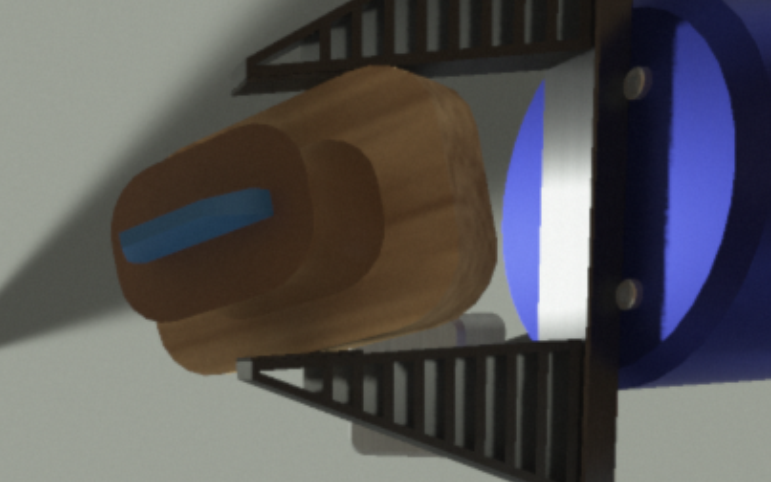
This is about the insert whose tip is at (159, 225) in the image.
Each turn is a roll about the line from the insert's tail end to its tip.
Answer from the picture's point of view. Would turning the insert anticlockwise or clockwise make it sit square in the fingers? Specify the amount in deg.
Clockwise, 10 deg

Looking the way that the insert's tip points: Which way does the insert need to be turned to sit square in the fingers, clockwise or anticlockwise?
Anticlockwise
